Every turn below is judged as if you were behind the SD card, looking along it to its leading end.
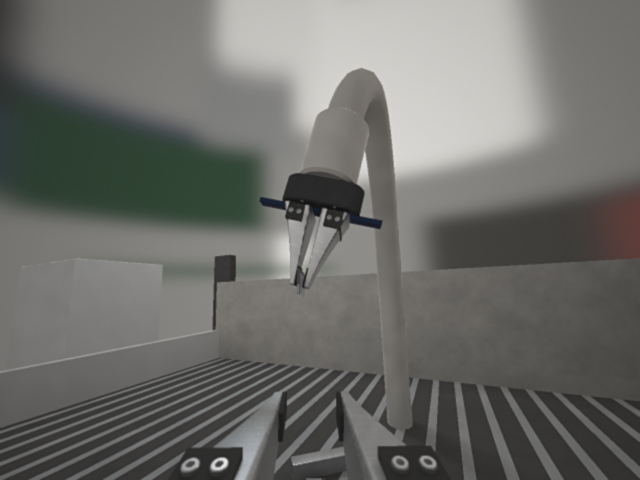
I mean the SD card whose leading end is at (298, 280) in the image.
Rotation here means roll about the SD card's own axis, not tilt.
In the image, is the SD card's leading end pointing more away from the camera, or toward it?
Toward

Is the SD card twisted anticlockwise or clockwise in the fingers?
Clockwise
